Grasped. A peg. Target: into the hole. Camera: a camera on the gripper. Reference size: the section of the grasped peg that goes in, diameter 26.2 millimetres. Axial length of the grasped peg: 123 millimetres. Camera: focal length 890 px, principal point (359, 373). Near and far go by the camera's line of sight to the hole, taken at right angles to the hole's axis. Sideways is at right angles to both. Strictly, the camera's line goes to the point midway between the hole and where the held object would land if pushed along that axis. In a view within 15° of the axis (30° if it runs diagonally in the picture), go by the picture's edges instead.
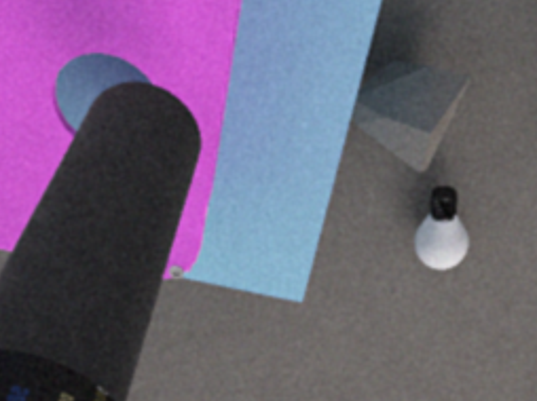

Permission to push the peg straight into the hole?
No. Swing the peg's back end 2.1° farther from the camera, pivoting on its tip. Shift the peg 10.2 mm left and 8.3 mm farther from the camera. Then push it straight in.
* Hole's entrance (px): (107, 106)
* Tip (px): (144, 136)
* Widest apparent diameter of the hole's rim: 118 px
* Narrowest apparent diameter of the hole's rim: 94 px
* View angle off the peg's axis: 29.5°
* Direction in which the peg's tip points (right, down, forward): [0.01, -0.66, 0.75]
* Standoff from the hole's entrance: 18.6 mm
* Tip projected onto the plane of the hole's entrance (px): (159, 99)
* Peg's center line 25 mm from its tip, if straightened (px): (120, 195)
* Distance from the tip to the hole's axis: 13.1 mm
